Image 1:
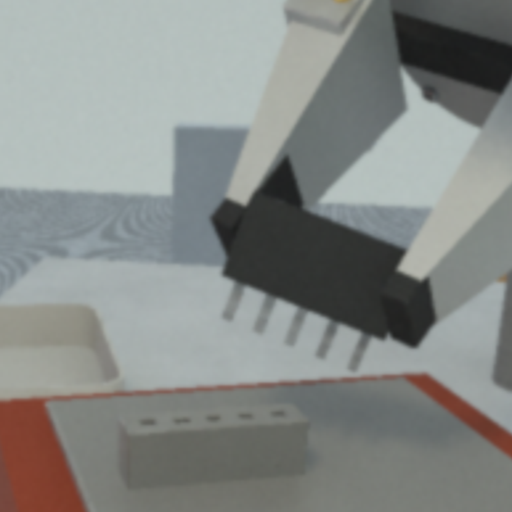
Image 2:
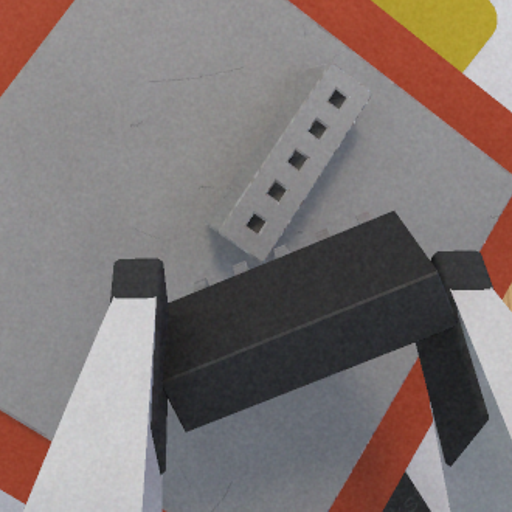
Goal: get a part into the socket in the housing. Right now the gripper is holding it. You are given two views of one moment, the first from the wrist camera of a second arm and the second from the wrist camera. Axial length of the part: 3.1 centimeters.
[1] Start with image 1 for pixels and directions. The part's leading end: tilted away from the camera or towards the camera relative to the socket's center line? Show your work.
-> If it were straight, the part would be seen about 73° from end-on
It's seen about 81° from end-on
Its rear end leans 81 - 73 = 8° away from the camera, so its leading end points towards the camera
Final answer: towards

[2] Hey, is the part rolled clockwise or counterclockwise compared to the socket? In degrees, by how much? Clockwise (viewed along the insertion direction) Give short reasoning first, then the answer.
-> Across its leading end, its midline runs from (221, 317) to (356, 372)
Matched to the socket, that would run from (223, 324) to (350, 364)
So it's rolled about 29° clockwise
Final answer: 29 degrees clockwise

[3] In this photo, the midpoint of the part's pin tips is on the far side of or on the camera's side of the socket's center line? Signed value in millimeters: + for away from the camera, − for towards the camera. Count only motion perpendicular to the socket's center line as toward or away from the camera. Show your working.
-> Image 1: leading end at (288, 344), socket at (214, 417)
Image 2: leading end at (282, 252), socket at (298, 160)
Let g be the gap along the axis, d the offset away from image 1's camera, and s the offset to the right in image 1
s ≈ 16.7 mm
In image 1 it looks 17.9 mm out along the axis: 0.93 g + 0.36 d - 0.01 s = 17.9
In image 2 it looks 17.0 mm across the axis (down is positive): 0.72 d + 0.69 s = 17.0
Solving: g = 16.5 mm, d = 7.6 mm
Final answer: +7.6

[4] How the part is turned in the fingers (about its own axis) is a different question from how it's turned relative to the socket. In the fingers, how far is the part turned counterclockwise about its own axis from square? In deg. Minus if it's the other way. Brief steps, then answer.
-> Across its leading end, its midline runs from (221, 317) to (356, 372)
Square in the fingers, that would run from (231, 317) to (348, 374)
So it's rolled about 23° counterclockwise
Final answer: +23

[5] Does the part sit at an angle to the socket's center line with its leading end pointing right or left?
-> left
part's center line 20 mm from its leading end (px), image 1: (320, 265)
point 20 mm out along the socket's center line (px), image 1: (217, 336)
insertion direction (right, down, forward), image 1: [-0.02, 0.93, 0.37]
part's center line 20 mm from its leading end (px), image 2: (297, 312)
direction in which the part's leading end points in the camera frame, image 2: [-0.02, -0.22, 0.97]
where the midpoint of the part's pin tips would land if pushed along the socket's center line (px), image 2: (257, 237)
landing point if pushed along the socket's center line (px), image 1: (284, 409)

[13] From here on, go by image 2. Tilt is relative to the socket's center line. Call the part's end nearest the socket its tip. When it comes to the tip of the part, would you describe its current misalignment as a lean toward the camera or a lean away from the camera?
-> Away

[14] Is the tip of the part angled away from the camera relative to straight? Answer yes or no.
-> yes
